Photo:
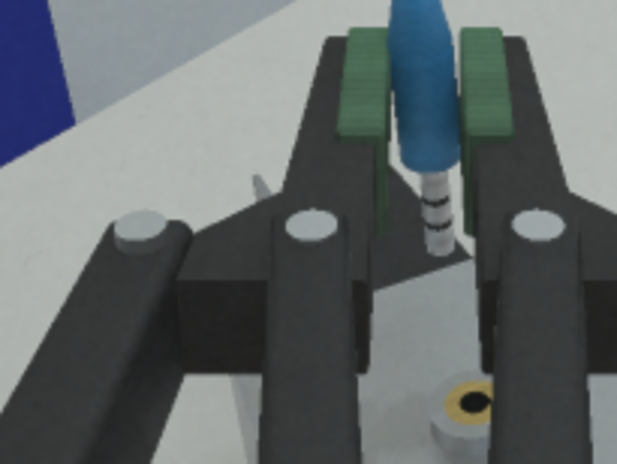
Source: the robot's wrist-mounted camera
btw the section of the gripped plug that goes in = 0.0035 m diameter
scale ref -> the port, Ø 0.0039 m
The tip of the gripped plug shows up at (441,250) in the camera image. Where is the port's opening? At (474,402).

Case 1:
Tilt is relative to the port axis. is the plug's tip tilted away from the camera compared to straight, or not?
yes
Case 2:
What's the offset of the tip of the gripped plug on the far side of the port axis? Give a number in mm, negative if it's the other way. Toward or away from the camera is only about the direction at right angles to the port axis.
5.8
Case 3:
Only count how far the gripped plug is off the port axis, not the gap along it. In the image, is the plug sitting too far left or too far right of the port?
Left
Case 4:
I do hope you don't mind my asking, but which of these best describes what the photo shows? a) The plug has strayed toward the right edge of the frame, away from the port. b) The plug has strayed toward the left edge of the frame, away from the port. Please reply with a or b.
b
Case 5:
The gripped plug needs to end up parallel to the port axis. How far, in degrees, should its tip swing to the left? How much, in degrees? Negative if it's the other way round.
-1
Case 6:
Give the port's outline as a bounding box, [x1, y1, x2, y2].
[459, 391, 490, 414]
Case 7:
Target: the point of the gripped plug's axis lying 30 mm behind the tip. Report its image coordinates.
(419,37)
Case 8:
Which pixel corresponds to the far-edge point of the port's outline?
(473,391)
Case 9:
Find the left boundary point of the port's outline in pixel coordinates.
(459,404)
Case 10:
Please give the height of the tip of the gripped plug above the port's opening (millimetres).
18.5 mm
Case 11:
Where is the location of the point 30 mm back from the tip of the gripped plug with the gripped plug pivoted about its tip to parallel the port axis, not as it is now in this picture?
(411,32)
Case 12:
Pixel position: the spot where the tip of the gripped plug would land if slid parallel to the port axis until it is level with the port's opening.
(458,372)
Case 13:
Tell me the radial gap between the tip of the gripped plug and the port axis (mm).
6.0 mm
